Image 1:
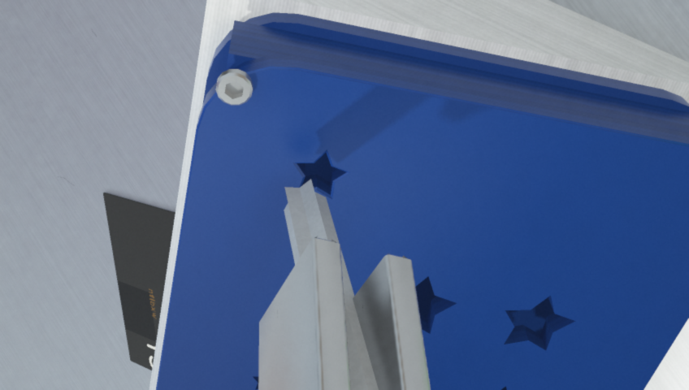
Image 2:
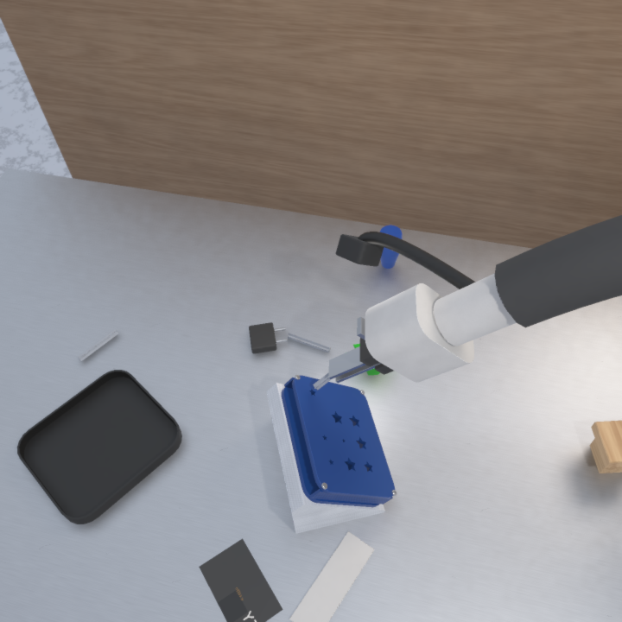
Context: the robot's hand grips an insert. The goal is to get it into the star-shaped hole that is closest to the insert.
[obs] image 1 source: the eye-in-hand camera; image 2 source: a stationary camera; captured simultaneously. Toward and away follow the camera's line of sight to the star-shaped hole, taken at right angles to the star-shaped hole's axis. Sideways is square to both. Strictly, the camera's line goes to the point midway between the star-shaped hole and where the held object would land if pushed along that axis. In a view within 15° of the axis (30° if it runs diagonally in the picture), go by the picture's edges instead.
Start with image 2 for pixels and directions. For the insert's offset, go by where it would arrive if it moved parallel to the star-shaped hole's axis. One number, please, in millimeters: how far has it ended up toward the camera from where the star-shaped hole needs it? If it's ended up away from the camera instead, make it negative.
+2.5 mm

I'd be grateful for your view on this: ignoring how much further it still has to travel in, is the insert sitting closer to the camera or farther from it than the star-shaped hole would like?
closer

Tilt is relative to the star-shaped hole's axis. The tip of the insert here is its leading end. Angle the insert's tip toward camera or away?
away

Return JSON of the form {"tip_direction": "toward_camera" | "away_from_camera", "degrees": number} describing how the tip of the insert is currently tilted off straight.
{"tip_direction": "toward_camera", "degrees": 7}

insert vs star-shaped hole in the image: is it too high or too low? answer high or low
high

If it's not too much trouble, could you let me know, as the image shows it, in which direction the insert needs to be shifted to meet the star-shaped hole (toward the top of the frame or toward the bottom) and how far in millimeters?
Toward the bottom of the frame, 2.6 mm

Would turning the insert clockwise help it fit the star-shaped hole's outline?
No.
